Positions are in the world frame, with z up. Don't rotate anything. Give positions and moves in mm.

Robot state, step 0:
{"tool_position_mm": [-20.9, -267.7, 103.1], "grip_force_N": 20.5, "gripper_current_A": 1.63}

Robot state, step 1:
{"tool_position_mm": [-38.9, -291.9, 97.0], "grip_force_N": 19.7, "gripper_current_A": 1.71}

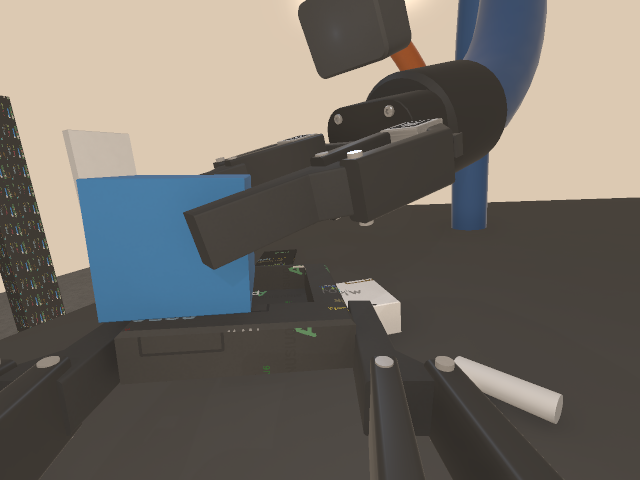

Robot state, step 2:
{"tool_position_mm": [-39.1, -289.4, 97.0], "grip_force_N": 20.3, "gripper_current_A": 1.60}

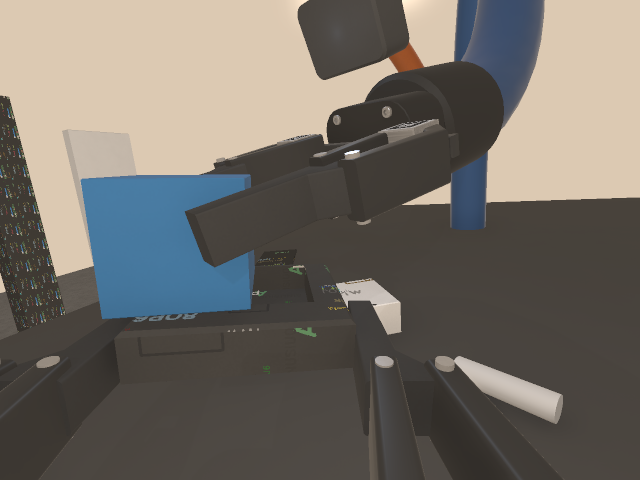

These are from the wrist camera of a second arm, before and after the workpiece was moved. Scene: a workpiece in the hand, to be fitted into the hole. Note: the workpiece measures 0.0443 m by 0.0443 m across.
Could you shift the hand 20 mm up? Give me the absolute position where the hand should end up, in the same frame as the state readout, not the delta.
[-39.1, -289.4, 117.0]
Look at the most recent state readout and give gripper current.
1.60 A
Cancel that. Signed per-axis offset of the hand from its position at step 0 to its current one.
[-18.2, -21.7, -6.1]
